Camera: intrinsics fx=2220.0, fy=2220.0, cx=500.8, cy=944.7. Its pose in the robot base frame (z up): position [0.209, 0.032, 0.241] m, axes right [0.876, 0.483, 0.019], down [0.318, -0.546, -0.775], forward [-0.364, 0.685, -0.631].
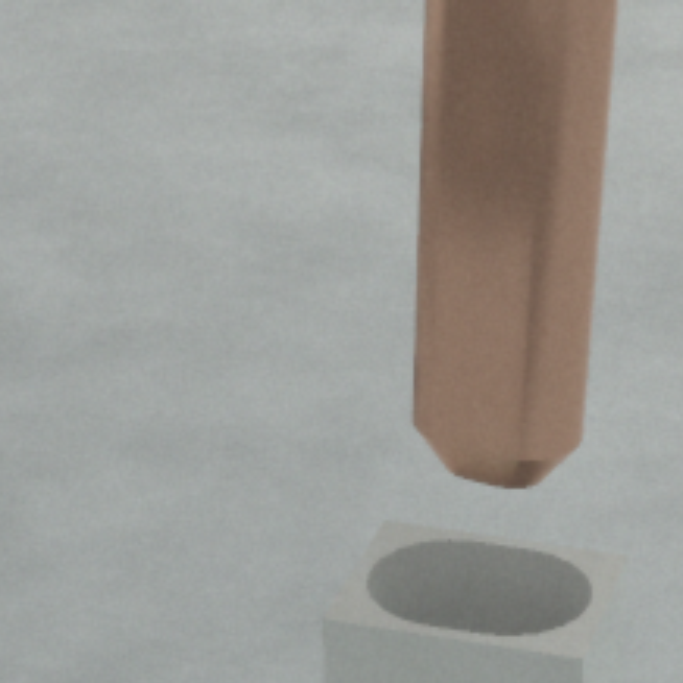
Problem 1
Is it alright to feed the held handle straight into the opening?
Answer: No. Turn the held handle 9 degrees counterclockwise, as seen from its upper end. Then push it straight in.

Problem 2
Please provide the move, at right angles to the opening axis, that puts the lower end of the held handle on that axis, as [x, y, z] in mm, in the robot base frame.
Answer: [-0.5, -1.7, 0.0]

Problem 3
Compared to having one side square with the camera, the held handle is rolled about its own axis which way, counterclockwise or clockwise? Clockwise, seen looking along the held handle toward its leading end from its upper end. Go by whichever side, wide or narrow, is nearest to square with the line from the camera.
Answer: clockwise

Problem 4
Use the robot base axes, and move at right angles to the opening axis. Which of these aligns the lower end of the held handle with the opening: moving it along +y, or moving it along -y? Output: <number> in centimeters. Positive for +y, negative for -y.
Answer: -0.17

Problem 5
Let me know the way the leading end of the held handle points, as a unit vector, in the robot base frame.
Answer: [-0.02, -0.03, -1.00]

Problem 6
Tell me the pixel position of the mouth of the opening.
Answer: [479, 586]

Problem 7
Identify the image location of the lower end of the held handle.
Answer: [494, 468]

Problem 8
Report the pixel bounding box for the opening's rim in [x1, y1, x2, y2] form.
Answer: [367, 540, 592, 635]

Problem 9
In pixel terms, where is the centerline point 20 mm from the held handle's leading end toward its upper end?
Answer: [507, 250]

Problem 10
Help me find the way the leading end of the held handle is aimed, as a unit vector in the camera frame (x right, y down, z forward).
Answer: [-0.05, 0.78, 0.62]

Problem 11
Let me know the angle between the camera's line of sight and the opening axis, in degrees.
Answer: 60

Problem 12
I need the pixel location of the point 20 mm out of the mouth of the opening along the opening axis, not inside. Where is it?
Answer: [482, 383]

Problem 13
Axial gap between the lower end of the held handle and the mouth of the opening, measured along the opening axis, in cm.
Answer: 1.13 cm

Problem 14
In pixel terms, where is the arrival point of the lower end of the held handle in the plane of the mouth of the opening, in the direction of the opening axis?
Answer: [492, 579]

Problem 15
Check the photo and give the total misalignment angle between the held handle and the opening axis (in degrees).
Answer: 2
